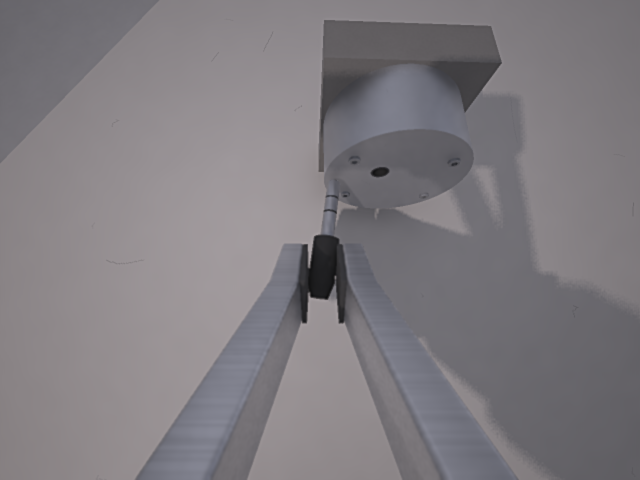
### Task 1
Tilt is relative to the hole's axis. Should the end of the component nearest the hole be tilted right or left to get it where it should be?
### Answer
left
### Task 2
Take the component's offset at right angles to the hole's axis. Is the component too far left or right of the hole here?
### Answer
left
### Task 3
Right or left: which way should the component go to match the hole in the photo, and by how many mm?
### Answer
Right, 22.3 mm
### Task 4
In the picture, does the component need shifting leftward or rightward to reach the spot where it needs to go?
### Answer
It needs shifting rightward.
